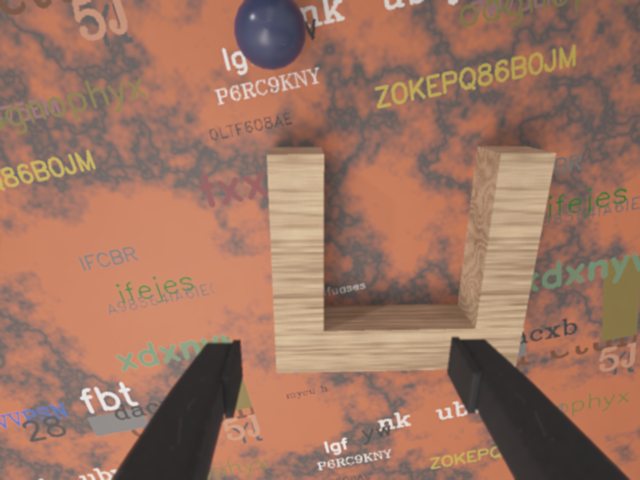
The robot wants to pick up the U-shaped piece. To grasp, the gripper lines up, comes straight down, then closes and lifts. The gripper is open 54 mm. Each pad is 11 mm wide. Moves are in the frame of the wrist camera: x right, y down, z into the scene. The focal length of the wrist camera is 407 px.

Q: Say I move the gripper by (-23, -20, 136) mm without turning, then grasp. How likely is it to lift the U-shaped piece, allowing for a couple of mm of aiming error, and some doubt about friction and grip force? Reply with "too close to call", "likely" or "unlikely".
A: likely
